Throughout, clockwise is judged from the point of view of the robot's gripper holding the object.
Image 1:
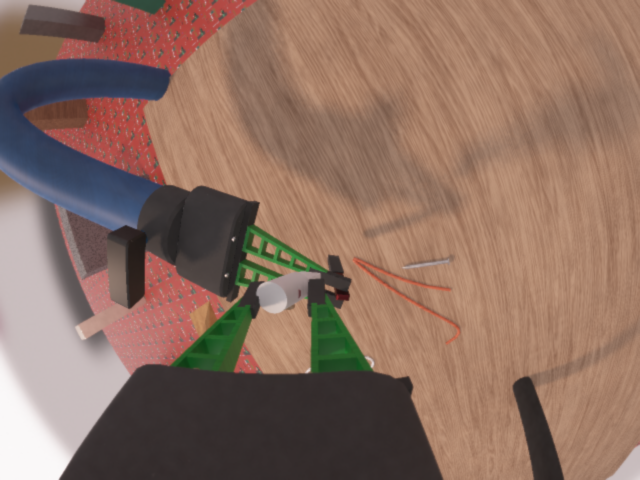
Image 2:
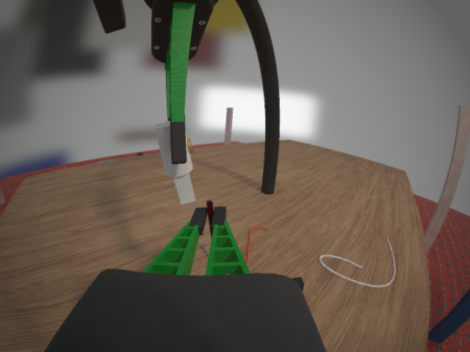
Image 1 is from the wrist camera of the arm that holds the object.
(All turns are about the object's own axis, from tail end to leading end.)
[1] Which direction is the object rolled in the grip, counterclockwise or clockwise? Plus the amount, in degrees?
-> clockwise, 4 degrees
